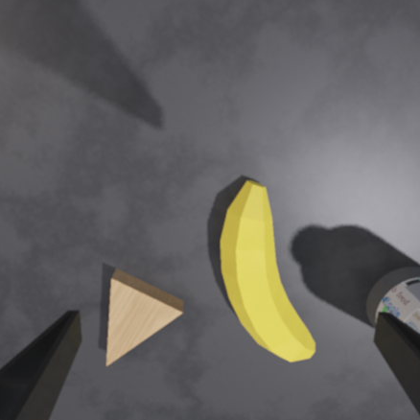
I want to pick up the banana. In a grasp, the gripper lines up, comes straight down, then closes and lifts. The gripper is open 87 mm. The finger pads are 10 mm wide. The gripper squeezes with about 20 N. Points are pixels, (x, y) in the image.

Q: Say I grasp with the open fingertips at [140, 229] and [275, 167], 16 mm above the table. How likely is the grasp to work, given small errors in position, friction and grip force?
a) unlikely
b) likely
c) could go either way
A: a
